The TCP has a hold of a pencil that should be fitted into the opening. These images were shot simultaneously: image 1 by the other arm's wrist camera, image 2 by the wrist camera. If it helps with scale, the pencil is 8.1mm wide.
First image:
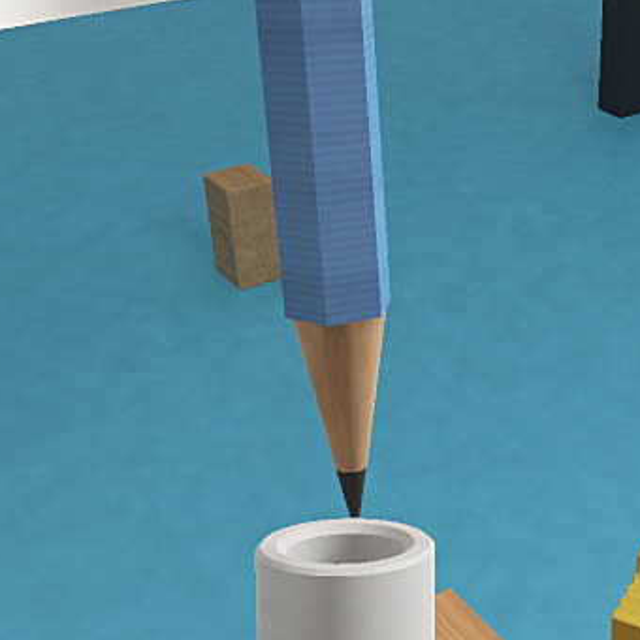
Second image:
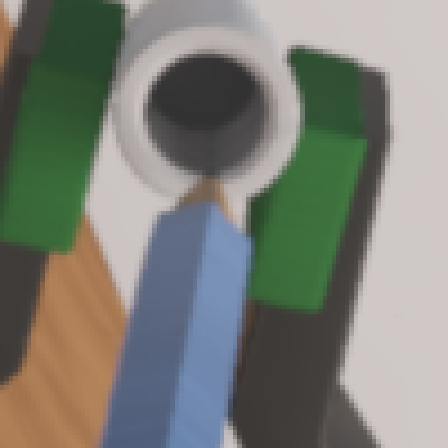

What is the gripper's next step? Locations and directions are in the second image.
Tilt the pencil's back end 5° right and 11° toward the top of the picture, pivoting on its leading end. Move the pencil 4.0 mm toward the top of the picture. Then push it straight in.
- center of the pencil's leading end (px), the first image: (354, 515)
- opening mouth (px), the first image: (346, 542)
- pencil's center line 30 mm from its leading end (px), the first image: (324, 131)
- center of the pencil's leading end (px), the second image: (211, 172)
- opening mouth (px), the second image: (206, 114)
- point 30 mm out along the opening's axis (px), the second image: (214, 171)
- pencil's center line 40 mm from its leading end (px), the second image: (171, 382)
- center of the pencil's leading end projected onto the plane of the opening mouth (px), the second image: (210, 165)
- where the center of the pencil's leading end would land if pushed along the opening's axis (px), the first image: (355, 557)
